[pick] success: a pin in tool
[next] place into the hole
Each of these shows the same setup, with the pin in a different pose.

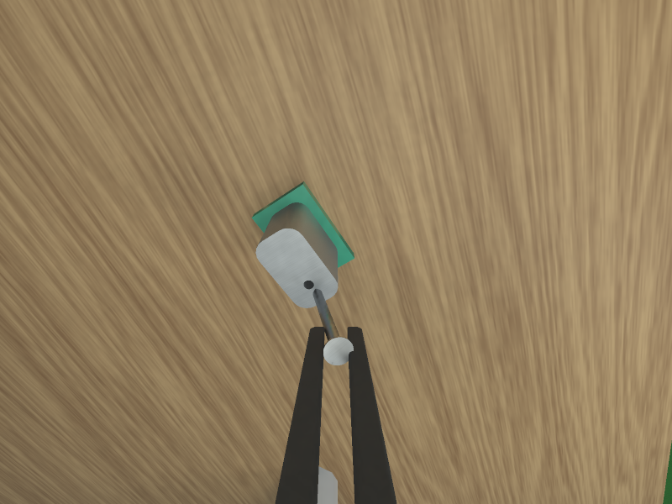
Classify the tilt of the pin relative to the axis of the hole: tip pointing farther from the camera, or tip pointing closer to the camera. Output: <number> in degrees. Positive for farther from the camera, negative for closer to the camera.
15
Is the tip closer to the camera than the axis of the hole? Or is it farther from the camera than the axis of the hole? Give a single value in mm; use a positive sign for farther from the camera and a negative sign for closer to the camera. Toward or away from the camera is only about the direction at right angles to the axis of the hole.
1.5
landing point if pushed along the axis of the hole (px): [316, 287]
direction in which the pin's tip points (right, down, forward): [-0.18, -0.22, 0.96]

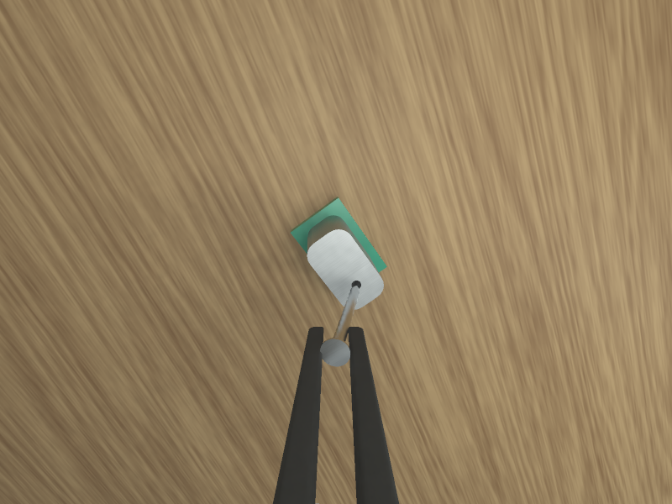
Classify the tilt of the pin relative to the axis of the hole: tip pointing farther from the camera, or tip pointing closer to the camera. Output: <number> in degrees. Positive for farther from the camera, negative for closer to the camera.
6
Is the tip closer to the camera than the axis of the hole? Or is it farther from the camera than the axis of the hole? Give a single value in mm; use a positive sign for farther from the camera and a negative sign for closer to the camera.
-3.8
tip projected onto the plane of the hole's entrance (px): [354, 279]
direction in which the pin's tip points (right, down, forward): [0.17, -0.25, 0.95]

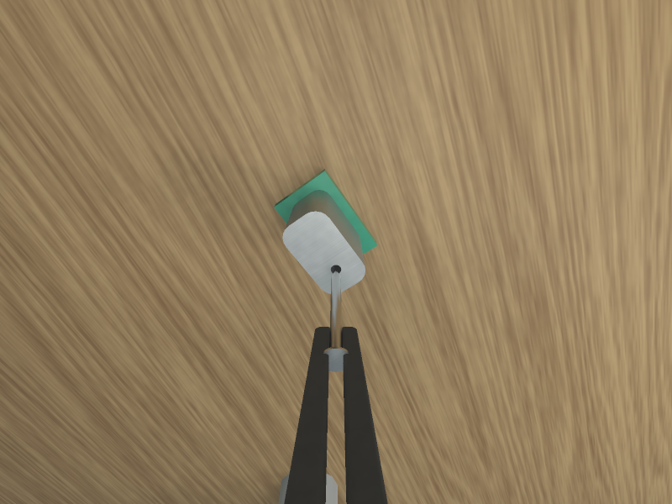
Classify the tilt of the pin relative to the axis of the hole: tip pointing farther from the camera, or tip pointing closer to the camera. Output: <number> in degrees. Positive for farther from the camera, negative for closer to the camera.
0
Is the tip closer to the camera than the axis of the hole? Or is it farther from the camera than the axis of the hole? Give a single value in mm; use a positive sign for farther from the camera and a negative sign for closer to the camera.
0.0
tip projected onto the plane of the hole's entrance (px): [336, 269]
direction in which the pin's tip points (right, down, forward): [0.00, -0.42, 0.91]

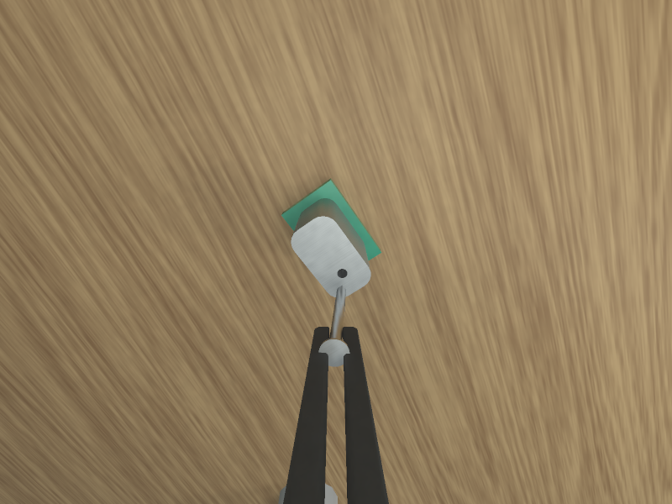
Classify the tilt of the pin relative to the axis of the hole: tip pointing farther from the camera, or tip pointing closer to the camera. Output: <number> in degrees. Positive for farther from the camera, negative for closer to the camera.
7
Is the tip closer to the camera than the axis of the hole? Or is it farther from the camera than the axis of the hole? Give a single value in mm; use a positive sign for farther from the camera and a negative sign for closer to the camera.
5.5
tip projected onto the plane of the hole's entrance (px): [341, 281]
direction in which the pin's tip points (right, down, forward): [0.06, -0.25, 0.97]

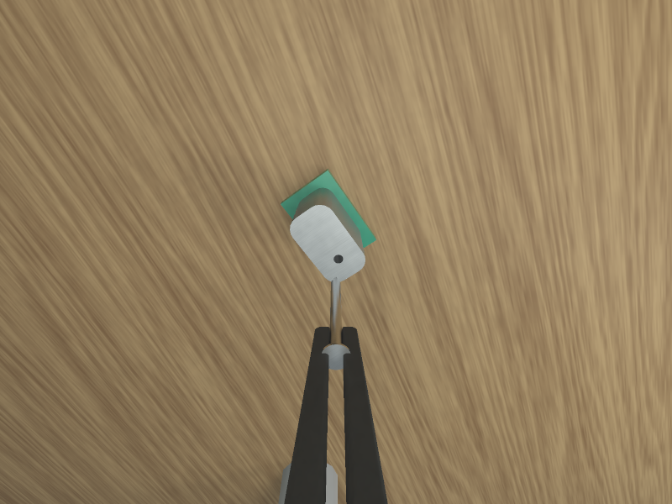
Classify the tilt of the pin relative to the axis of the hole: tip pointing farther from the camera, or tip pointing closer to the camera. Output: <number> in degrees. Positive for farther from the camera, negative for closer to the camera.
3
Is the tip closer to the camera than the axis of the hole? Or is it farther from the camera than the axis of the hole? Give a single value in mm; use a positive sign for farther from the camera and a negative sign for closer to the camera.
2.5
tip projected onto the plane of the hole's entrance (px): [335, 262]
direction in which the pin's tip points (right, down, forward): [0.00, -0.35, 0.94]

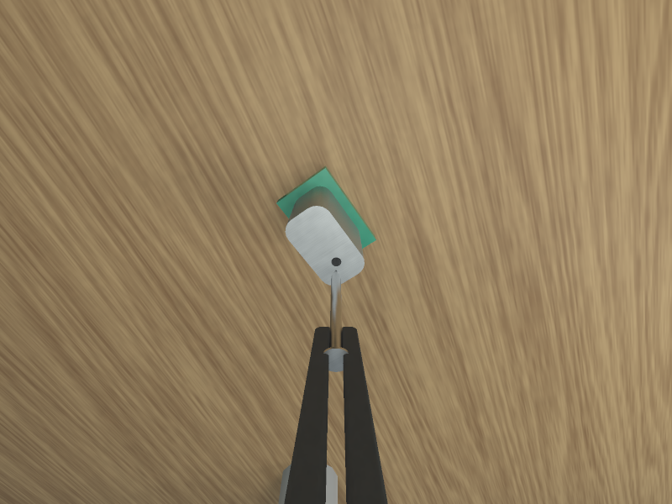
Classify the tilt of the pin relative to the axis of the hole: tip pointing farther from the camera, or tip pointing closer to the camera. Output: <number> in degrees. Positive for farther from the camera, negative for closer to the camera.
0
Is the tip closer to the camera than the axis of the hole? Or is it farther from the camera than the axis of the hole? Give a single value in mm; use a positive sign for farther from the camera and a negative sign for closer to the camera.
0.0
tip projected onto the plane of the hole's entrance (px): [335, 261]
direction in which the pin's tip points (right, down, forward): [0.00, -0.42, 0.91]

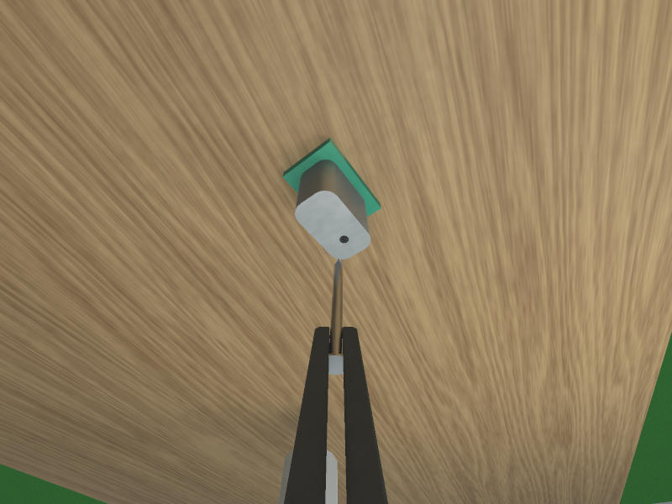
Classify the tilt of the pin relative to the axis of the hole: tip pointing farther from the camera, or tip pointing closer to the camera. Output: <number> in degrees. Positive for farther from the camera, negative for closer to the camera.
5
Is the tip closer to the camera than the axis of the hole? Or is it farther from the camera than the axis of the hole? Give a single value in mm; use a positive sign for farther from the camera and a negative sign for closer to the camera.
-7.3
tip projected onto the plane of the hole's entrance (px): [338, 230]
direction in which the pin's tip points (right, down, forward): [0.03, -0.55, 0.83]

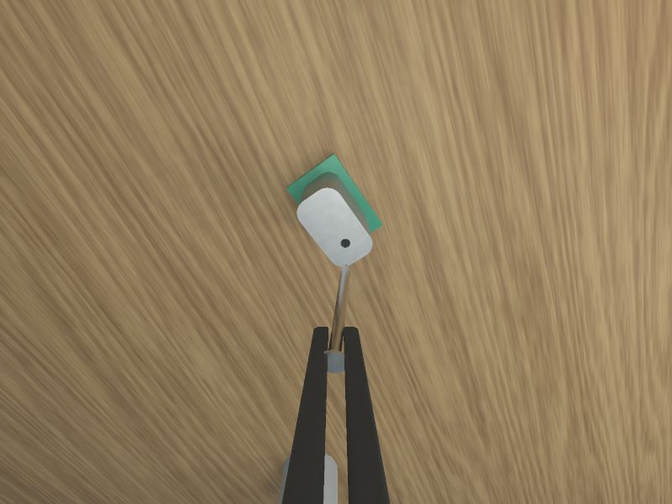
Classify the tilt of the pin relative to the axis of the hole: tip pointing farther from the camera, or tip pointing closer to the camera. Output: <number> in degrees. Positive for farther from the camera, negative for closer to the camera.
-4
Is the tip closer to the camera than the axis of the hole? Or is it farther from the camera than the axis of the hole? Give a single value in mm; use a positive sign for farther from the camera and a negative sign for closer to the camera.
3.5
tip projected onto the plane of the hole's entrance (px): [345, 247]
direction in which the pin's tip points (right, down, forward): [0.10, -0.49, 0.87]
